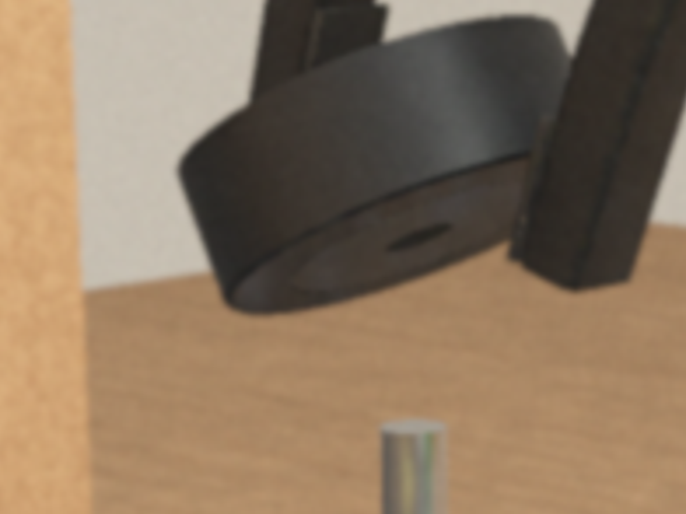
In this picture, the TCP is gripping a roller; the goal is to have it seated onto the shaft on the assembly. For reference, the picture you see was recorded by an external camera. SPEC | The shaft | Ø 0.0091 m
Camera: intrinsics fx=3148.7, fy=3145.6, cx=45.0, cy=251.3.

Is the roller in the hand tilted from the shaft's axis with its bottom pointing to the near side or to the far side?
Near side

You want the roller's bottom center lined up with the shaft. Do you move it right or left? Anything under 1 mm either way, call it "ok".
Left

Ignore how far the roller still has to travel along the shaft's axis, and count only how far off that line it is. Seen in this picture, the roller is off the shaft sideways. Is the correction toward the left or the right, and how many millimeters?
Toward the left, 1.5 mm

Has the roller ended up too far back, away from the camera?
No

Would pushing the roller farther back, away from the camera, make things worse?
No

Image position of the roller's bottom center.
(419, 237)

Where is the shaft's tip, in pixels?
(412, 426)

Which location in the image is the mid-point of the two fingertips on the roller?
(430, 197)

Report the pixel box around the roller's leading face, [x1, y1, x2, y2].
[225, 150, 614, 318]

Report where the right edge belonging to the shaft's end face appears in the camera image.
(446, 426)

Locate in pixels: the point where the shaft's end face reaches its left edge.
(379, 427)

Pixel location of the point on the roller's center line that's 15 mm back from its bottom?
(379, 135)

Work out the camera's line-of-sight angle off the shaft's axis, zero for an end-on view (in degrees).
78°

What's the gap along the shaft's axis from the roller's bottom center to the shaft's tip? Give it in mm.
27.5 mm

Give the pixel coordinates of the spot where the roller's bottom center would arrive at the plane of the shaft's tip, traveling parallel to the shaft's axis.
(424, 439)

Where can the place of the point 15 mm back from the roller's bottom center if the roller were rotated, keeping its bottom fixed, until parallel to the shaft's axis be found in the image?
(416, 125)

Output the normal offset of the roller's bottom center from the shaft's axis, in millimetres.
9.0 mm
